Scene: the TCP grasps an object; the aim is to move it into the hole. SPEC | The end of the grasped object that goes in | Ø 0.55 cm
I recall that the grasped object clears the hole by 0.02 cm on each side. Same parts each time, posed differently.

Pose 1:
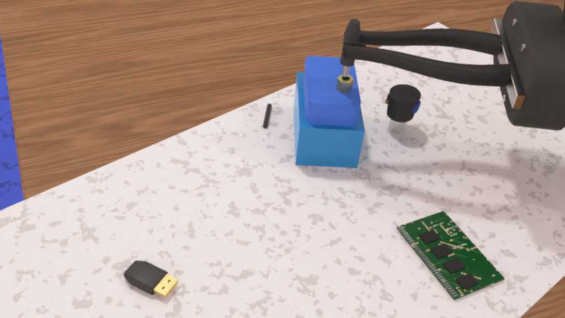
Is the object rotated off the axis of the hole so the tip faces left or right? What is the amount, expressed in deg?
Left, 1 deg
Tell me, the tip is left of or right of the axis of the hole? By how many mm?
Left, 1 mm
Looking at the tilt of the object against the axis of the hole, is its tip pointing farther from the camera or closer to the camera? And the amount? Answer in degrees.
Closer, 2 deg
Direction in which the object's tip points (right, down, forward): [-0.10, 0.76, 0.64]

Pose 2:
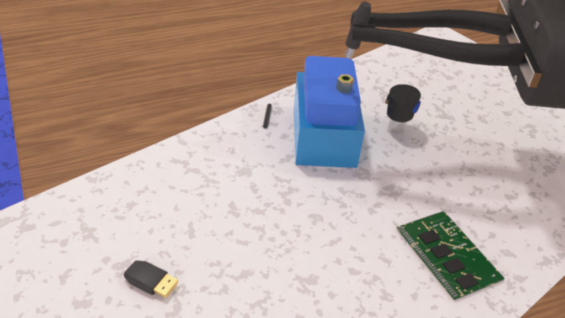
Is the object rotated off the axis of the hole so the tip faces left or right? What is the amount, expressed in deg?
Left, 8 deg
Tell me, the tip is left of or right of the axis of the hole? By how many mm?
Left, 1 mm
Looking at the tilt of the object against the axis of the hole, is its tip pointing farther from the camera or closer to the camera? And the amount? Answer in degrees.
Farther, 4 deg
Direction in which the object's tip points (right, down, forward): [-0.20, 0.67, 0.71]

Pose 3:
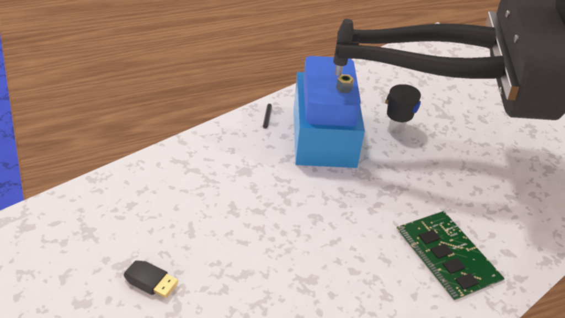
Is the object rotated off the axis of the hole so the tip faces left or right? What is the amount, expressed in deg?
Left, 2 deg
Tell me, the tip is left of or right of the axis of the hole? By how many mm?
Left, 6 mm
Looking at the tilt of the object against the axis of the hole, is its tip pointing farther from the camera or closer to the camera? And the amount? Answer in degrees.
Closer, 1 deg
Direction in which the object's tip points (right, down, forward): [-0.11, 0.75, 0.65]

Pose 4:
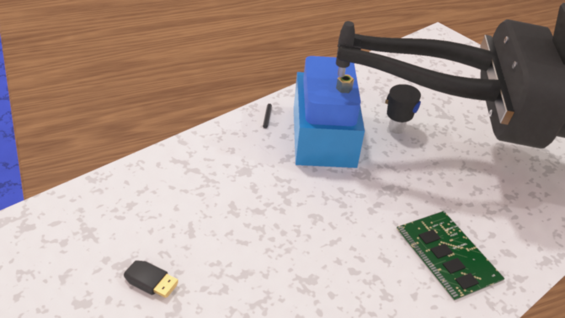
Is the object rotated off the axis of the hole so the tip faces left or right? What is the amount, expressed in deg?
0 deg
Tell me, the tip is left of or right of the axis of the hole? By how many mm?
Left, 4 mm
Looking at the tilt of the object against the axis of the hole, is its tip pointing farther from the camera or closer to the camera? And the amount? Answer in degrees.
Farther, 3 deg
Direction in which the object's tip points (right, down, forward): [-0.06, 0.72, 0.70]

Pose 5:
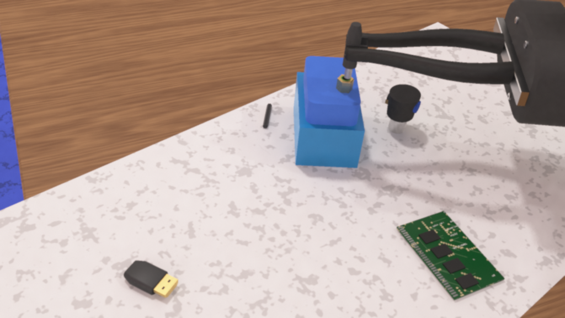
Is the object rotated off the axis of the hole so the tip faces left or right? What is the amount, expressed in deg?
0 deg
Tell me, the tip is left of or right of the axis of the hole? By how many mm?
Right, 1 mm
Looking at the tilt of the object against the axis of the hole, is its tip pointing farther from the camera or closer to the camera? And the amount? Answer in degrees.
0 deg
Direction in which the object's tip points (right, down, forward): [-0.07, 0.75, 0.66]

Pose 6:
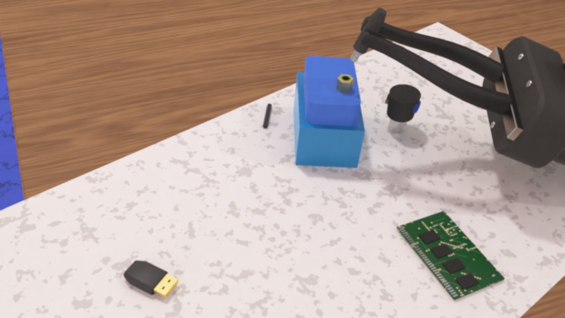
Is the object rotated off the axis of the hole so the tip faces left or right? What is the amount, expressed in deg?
Left, 18 deg
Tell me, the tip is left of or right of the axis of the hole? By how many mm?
Right, 3 mm
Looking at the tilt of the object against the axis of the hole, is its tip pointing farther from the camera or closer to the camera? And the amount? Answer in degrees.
Farther, 1 deg
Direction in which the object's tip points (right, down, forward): [-0.37, 0.65, 0.66]

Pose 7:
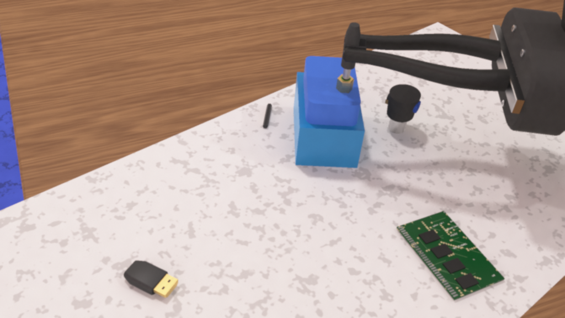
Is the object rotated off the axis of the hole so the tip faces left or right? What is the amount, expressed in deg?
0 deg
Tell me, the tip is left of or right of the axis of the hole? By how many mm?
0 mm
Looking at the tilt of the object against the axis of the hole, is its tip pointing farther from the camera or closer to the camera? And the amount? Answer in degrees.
0 deg
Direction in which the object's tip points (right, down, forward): [-0.07, 0.75, 0.66]

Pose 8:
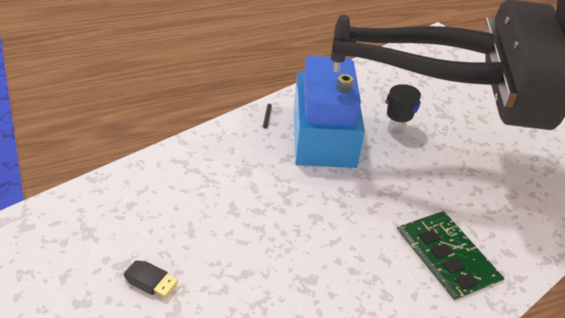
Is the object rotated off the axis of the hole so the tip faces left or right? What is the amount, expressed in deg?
0 deg
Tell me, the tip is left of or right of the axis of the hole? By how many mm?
Left, 8 mm
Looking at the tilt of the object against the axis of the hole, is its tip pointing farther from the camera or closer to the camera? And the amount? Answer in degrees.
Farther, 2 deg
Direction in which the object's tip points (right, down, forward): [-0.07, 0.72, 0.69]
